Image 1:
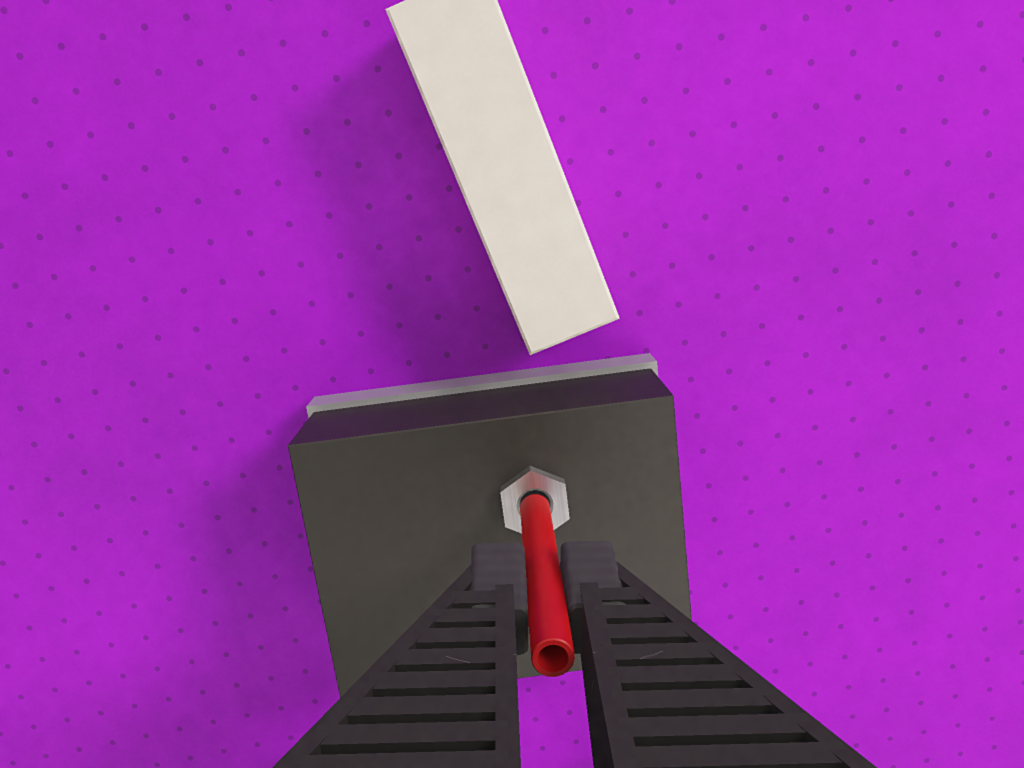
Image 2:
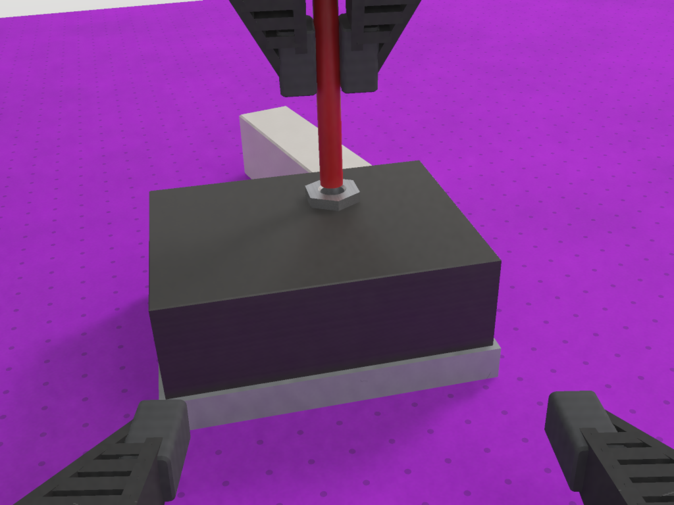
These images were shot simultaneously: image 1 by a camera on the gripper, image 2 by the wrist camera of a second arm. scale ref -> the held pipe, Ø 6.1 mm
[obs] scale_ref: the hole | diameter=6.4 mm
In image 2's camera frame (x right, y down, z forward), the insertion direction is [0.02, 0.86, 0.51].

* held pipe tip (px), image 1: (534, 508)
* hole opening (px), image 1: (535, 505)
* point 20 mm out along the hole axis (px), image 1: (540, 549)
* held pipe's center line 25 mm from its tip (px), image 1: (541, 565)
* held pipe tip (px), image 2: (331, 183)
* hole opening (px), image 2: (332, 188)
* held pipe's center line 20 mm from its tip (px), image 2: (329, 111)
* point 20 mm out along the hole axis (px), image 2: (329, 117)
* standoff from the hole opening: 1.5 mm
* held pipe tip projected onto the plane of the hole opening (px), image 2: (331, 188)
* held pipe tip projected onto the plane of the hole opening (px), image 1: (534, 505)
